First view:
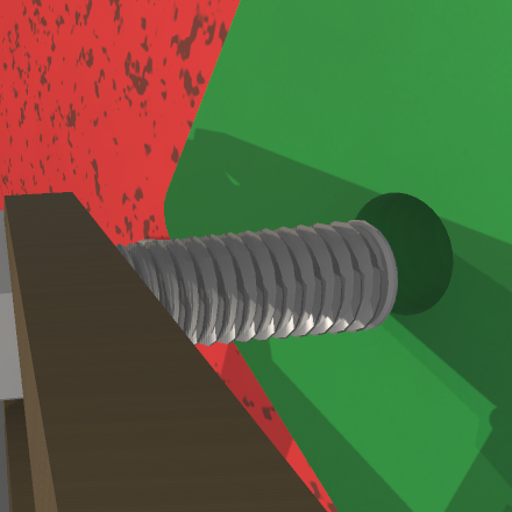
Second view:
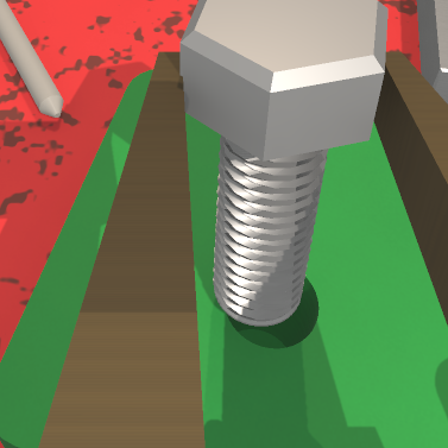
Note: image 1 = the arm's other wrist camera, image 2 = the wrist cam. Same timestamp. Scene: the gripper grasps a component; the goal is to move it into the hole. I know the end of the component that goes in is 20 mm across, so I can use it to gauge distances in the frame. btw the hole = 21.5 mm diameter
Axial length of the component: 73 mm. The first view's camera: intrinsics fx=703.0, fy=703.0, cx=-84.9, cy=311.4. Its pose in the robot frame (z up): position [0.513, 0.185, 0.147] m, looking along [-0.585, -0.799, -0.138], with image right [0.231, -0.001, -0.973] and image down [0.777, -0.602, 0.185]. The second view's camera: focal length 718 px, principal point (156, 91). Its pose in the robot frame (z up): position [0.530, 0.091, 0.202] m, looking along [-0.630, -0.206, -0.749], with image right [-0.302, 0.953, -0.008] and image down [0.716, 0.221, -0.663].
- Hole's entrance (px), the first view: (396, 254)
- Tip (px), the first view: (362, 275)
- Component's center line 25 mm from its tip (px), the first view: (221, 289)
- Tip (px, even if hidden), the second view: (256, 290)
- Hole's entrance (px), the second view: (271, 302)
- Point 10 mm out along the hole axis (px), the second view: (276, 281)
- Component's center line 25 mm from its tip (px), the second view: (265, 214)
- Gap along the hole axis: 4.9 mm
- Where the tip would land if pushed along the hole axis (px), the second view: (254, 299)
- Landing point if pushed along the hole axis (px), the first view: (387, 270)

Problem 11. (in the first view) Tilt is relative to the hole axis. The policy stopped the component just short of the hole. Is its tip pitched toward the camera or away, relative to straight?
Its tip is pitched toward the camera.

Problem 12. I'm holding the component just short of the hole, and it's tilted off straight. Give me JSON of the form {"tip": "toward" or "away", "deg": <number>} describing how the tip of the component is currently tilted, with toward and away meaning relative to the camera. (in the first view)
{"tip": "toward", "deg": 8}

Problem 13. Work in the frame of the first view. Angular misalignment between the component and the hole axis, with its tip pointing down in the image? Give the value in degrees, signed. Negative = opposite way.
6

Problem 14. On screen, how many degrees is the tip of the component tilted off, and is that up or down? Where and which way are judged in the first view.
6°, down

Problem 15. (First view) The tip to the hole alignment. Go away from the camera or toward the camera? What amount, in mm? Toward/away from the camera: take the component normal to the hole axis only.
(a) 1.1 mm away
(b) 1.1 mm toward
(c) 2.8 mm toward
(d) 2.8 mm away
c

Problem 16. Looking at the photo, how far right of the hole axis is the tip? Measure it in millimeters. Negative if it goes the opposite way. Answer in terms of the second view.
-3.7

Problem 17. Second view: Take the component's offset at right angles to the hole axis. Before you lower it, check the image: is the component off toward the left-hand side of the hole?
Yes
